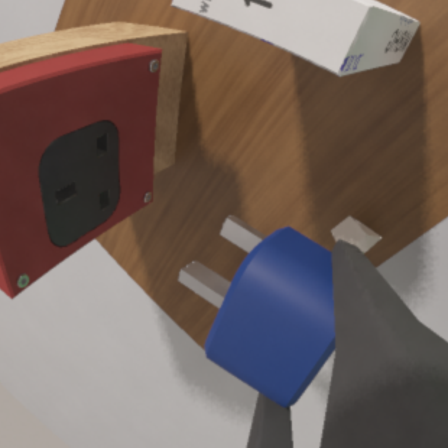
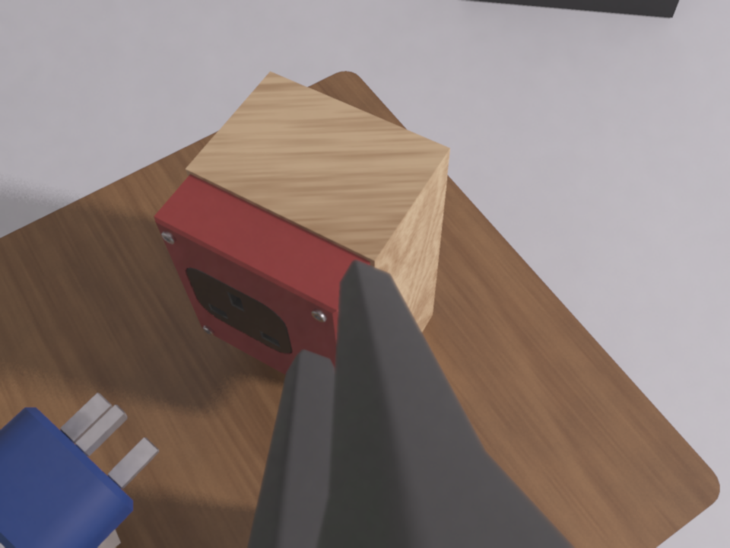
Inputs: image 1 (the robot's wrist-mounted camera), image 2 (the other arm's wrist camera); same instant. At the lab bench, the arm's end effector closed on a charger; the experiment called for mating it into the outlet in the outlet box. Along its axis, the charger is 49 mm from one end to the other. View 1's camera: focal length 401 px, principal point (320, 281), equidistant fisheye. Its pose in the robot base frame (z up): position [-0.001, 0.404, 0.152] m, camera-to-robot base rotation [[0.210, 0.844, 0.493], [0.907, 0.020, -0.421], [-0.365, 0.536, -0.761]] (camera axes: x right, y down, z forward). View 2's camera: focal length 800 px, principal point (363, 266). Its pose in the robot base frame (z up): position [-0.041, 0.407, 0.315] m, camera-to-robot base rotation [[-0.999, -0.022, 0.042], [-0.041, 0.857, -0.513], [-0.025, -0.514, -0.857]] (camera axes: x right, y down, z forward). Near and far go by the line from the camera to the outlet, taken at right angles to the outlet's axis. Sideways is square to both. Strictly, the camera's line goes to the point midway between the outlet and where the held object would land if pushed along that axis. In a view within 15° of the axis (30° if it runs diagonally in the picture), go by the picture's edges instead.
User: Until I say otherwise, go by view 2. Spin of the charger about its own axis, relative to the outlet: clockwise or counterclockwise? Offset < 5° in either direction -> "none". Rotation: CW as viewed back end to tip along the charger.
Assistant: Clockwise

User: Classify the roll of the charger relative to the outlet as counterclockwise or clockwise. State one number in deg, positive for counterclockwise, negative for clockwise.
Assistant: -12.9

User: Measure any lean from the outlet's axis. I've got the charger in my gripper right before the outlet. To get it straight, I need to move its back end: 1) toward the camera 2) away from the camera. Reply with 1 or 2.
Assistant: 1

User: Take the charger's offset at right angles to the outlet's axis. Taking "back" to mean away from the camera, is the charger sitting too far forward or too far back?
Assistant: too far back

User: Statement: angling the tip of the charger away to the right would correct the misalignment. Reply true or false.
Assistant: false

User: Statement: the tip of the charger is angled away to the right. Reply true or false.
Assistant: true
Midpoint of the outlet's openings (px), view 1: (83, 184)
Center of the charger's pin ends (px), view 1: (198, 260)
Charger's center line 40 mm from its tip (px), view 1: (307, 330)
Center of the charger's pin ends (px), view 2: (125, 415)
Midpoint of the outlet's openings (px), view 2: (239, 312)
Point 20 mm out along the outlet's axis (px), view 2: (204, 359)
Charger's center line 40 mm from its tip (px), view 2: (26, 512)
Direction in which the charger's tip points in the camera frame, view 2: [0.64, -0.67, 0.38]
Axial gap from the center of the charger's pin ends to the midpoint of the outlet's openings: 47.3 mm
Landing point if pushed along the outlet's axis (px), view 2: (211, 303)
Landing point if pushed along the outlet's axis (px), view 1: (97, 209)

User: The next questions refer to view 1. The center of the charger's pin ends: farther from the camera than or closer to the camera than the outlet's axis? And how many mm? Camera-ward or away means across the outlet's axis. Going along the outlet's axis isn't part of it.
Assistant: Farther, 12.9 mm
